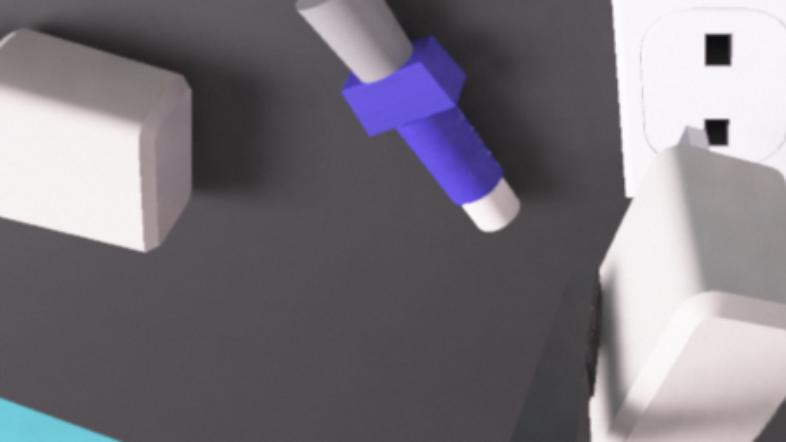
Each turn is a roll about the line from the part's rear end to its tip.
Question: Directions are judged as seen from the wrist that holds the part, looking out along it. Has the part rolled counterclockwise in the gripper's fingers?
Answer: No
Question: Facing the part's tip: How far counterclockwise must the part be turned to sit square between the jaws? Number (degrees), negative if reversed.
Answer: -23
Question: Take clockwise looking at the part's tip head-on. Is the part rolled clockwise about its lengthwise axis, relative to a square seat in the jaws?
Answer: No
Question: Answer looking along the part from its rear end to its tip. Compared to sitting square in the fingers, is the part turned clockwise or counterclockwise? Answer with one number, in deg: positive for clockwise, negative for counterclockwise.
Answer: 23
